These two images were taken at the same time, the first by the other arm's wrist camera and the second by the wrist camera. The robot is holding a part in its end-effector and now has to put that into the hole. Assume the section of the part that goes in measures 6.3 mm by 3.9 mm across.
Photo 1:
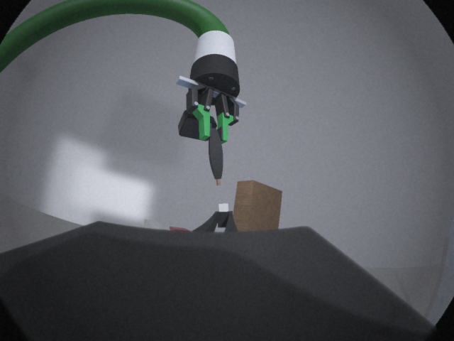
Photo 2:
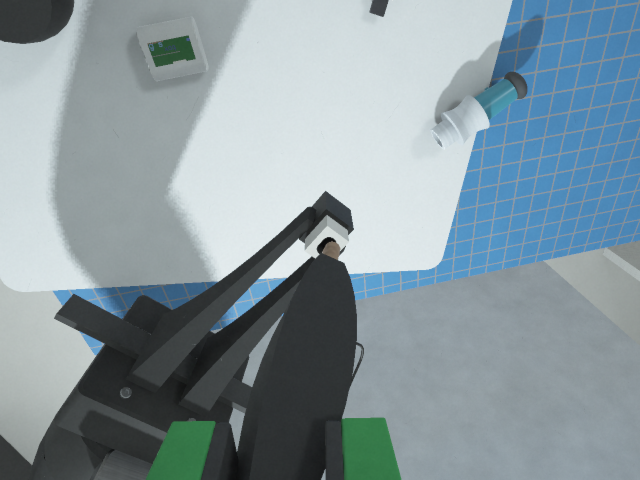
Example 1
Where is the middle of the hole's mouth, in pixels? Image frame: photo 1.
(223, 203)

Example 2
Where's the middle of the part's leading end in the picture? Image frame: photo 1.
(218, 185)

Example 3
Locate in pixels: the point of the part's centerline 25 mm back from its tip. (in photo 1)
(216, 162)

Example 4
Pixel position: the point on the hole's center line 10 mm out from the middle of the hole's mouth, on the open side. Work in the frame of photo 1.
(223, 194)

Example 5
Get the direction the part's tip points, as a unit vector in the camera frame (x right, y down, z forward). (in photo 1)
[0.10, 0.99, -0.04]

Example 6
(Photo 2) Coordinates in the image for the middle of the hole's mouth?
(326, 246)

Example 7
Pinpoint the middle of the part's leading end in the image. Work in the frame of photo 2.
(331, 250)

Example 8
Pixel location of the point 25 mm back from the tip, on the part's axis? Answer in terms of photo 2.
(313, 322)

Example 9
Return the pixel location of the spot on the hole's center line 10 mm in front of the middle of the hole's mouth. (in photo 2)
(327, 263)

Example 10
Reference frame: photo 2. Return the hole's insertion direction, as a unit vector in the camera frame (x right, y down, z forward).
[0.00, -0.48, 0.88]

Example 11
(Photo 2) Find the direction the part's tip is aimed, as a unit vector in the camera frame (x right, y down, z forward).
[0.16, -0.56, 0.81]

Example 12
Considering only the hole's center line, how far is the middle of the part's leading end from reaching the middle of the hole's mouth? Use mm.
20.5 mm

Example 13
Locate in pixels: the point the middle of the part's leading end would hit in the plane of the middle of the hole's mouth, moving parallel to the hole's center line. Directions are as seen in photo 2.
(329, 216)

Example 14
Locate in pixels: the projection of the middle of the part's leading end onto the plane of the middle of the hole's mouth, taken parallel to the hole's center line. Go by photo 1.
(219, 203)

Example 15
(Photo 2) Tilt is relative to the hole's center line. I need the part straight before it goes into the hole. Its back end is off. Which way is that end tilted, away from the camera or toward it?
Away from the camera.

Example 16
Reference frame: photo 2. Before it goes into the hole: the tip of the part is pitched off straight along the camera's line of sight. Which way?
Toward the lens

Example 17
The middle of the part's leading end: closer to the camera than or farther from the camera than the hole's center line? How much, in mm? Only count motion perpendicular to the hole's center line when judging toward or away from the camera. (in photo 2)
10.2 mm closer

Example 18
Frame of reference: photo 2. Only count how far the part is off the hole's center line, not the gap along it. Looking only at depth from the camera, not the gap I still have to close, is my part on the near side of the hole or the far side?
It's on the near side.

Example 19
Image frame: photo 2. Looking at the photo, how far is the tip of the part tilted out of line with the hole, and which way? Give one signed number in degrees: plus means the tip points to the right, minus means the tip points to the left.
10°

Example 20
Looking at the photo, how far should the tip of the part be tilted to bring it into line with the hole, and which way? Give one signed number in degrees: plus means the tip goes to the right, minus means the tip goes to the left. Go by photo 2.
-10°

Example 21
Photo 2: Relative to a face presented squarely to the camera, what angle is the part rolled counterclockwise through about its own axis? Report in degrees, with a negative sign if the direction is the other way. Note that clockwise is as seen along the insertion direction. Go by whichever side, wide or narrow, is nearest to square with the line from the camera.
-12

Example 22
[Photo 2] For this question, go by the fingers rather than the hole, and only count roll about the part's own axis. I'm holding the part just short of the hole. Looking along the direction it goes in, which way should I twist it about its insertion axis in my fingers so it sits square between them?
Counterclockwise

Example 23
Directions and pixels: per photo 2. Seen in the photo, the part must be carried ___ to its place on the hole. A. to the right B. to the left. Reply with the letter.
B

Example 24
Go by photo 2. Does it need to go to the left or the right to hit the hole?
left

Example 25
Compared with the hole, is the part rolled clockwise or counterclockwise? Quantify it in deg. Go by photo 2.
16° counterclockwise

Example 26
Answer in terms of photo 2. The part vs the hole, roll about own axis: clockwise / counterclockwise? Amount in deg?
16° counterclockwise

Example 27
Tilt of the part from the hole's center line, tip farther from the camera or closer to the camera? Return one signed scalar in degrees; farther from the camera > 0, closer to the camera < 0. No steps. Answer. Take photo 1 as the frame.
10

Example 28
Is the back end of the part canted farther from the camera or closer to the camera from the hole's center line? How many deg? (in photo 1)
10° closer
